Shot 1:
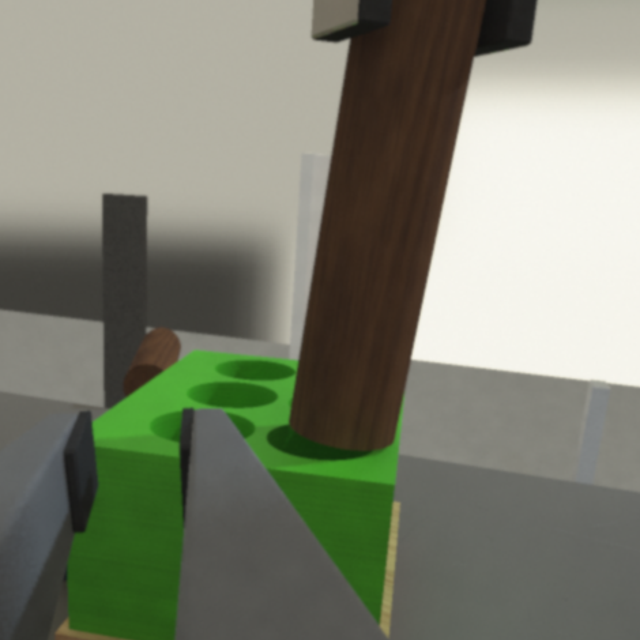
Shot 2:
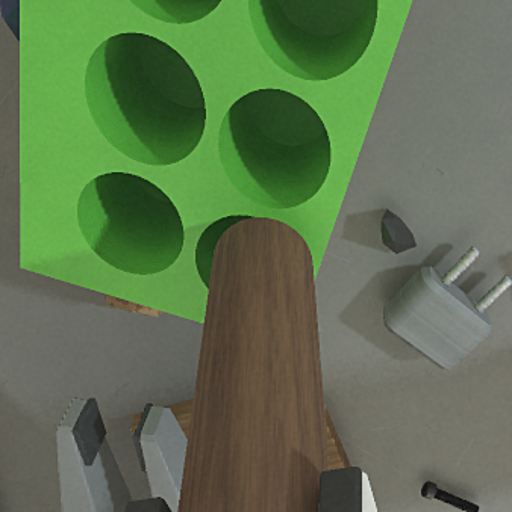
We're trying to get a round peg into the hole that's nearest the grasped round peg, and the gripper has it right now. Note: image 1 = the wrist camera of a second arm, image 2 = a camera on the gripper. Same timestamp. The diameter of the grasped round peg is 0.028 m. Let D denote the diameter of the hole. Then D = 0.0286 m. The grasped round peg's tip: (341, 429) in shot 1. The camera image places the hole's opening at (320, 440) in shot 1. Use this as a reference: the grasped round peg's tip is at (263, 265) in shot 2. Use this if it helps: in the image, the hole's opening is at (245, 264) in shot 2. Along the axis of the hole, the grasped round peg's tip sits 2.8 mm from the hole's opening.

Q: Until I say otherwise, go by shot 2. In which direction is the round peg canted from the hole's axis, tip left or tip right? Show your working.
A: Tip at (263, 265)
50 mm back along its center line: (260, 374)
If it were straight, that would be at (240, 368)
The difference has a component of 20.8 px right
At about 4.47 px/mm, that's 20.8 / 4.47 = 4.7 mm
Its rear end leans asin(4.7 / 50) = 5° that way, so its tip points left
=> Left
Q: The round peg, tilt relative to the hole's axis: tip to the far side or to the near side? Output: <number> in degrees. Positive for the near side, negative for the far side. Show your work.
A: Tip at (263, 265)
50 mm back along its center line: (260, 374)
If it were straight, that would be at (240, 368)
The difference has a component of 1.6 px to the far side
At about 3.55 px/mm, that's 1.6 / 3.55 = 0.5 mm
Its rear end leans asin(0.5 / 50) = 1° that way, so its tip points to the near side
=> 1
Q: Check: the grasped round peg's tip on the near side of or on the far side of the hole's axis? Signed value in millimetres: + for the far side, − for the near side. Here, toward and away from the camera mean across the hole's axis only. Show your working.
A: Shot 2: tip at (263, 265), hole at (245, 264)
Shot 1: tip at (341, 429), hole at (320, 440)
Let g be the gap along the axis, d the offset away from shot 2's camera, and s the offset to the right in shot 2
s ≈ 4.9 mm
In shot 2 it looks -1.2 mm out along the axis: 0.46 g + 0.89 d - 0.02 s = -1.2
In shot 1 it looks 3.4 mm out along the axis: 0.94 g - 0.34 d - 0.03 s = 3.4
Solving: g = 2.8 mm, d = -2.7 mm
=> -2.7
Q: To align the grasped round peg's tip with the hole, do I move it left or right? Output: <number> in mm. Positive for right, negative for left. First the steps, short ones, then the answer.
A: Tip at (263, 265), hole at (245, 264)
Gap along the axis ≈ 2.8 mm
Pushed straight in, it lands at (264, 261)
Its miss has a component of 17.7 px right
Scale that way ≈ 3.59 px/mm
Offset = 17.7 / 3.59 = 4.9 mm
=> -4.9
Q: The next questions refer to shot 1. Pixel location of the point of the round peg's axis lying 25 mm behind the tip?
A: (358, 337)
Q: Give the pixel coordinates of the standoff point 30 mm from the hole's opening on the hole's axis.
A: (329, 327)
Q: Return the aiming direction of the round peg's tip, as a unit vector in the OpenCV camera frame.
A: [-0.14, 0.94, 0.30]
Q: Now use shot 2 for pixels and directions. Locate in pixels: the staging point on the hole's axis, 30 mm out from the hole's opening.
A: (231, 319)
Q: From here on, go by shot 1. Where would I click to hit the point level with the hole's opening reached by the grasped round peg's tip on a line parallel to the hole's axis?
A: (340, 438)
